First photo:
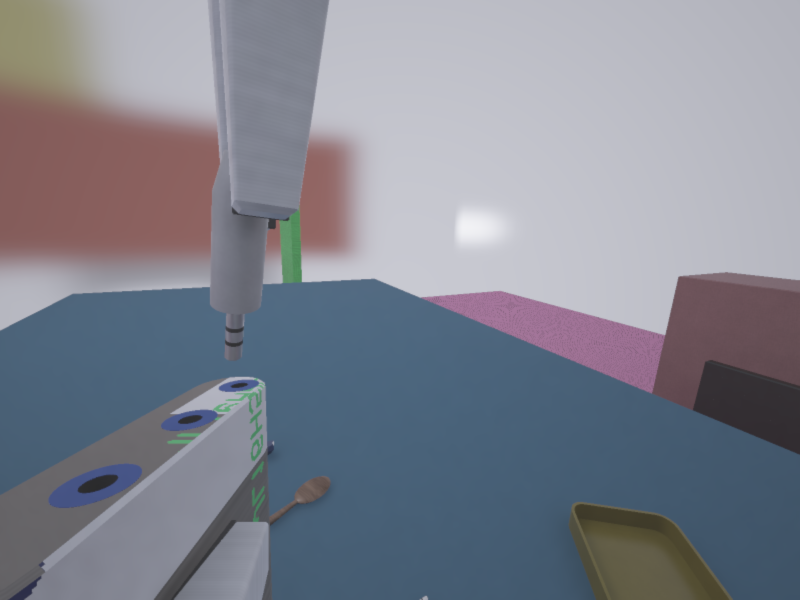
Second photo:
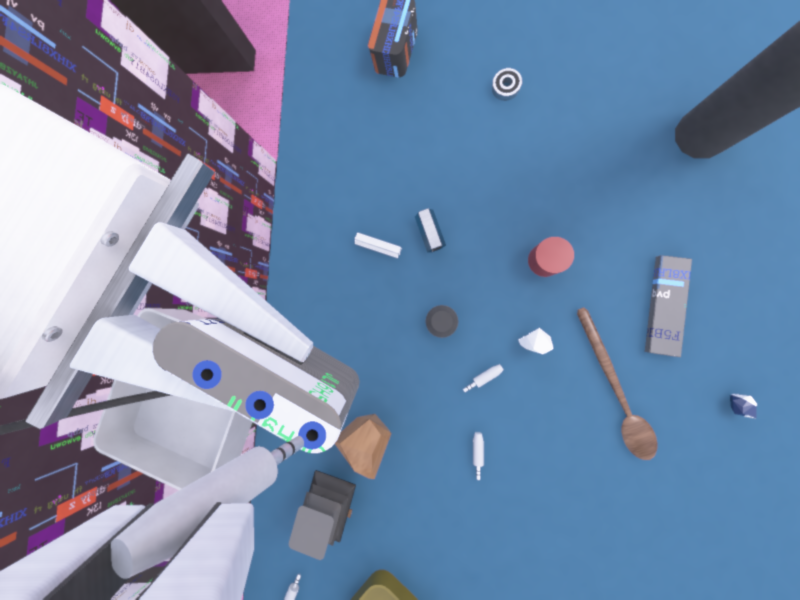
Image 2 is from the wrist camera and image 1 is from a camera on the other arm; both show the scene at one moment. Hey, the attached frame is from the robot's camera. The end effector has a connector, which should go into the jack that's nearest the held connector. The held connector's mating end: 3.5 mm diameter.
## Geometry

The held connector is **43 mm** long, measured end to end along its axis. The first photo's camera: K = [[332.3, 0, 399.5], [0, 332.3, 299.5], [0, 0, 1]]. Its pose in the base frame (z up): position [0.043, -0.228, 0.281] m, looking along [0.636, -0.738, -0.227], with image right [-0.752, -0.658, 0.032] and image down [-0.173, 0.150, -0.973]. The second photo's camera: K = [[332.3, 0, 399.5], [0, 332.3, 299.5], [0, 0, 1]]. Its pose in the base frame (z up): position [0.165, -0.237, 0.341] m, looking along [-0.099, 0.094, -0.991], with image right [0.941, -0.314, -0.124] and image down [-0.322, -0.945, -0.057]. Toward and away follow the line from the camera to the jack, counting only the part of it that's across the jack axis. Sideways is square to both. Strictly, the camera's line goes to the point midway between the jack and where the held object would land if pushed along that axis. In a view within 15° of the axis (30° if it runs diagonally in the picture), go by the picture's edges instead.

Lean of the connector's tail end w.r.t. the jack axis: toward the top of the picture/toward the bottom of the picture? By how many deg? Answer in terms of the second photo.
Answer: 3° down
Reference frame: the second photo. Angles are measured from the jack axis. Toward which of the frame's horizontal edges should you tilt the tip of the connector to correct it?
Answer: Toward the bottom edge
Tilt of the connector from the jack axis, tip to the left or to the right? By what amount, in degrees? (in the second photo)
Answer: 24° right
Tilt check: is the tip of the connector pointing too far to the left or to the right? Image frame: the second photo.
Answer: right
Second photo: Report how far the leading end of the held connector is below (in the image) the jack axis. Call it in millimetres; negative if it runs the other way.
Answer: -1
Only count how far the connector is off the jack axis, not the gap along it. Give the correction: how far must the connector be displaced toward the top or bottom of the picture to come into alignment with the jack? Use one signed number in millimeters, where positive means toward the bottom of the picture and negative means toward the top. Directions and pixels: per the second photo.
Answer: +1 mm
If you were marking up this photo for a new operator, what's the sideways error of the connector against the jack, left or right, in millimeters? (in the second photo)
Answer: Left, 2 mm
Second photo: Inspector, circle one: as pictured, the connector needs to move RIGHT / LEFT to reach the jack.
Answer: Right
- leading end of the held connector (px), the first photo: x=233, y=357
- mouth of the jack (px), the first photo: x=239, y=385
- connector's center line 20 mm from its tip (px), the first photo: x=237, y=276
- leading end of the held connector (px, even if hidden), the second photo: x=300, y=441
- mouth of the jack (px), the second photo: x=312, y=435
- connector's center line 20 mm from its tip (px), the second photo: x=241, y=479
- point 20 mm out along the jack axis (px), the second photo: x=292, y=468
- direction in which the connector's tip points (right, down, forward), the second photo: [0.38, -0.04, 0.92]
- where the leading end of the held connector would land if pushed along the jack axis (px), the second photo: x=306, y=431
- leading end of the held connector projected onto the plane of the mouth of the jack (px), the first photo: x=234, y=388
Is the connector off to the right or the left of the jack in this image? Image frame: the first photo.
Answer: The left
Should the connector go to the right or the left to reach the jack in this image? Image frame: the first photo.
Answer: The right
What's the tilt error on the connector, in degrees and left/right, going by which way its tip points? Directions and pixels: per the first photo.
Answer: 4° left
